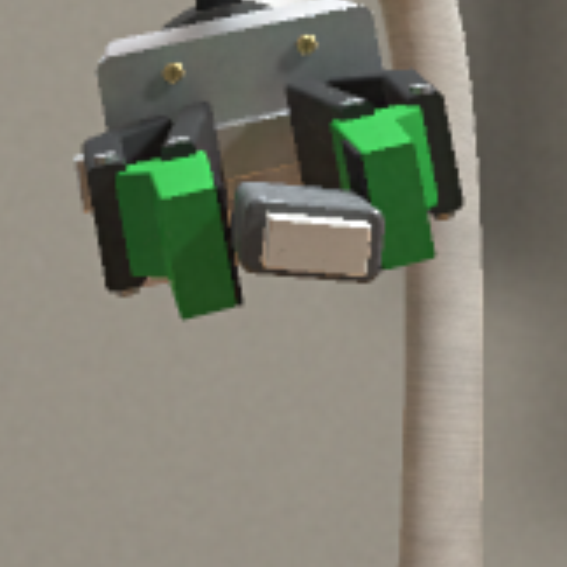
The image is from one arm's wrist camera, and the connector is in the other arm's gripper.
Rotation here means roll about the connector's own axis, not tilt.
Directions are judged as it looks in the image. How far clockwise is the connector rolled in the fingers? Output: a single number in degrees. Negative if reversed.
18.2
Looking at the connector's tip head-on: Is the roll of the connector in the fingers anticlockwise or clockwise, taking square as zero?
Clockwise
